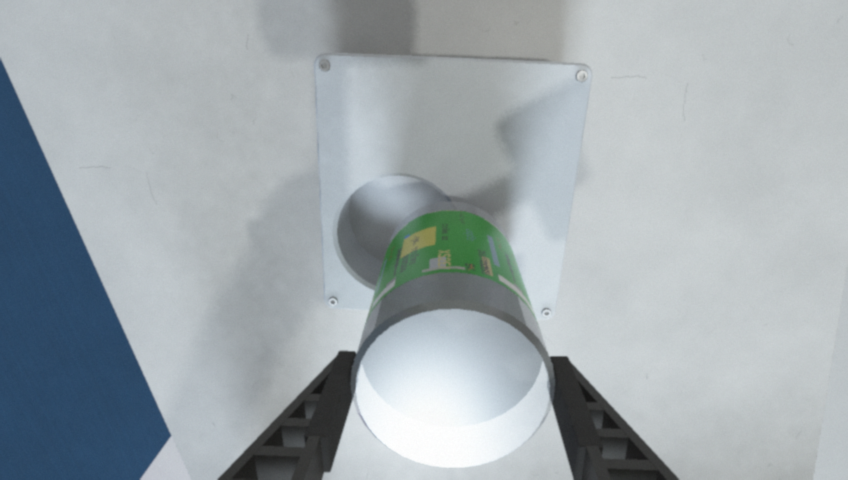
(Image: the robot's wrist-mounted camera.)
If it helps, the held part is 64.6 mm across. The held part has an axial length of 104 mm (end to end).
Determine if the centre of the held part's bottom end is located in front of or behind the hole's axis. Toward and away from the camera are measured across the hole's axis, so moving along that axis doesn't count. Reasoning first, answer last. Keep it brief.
Leading end at (448, 260), hole at (397, 237)
Gap along the axis ≈ 9.5 mm
Pushed straight in, it lands at (448, 253)
Its miss has a component of 10.0 px away from the viewer
Scale that way ≈ 1.74 px/mm
Offset = 10.0 / 1.74 = 5.7 mm
Final answer: behind

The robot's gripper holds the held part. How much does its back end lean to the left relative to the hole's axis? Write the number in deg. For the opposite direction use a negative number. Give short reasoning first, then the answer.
Leading end at (448, 260)
50 mm back along its center line: (450, 308)
If it were straight, that would be at (449, 308)
The difference has a component of 0.1 px to the right
At about 2.39 px/mm, that's 0.1 / 2.39 = 0.0 mm
Its back end leans asin(0.0 / 50) = 0° that way
Final answer: 0
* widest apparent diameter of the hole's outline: 124 px
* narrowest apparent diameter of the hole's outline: 114 px
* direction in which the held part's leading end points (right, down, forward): [0.04, -0.36, 0.93]
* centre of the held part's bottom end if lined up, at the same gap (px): (396, 243)
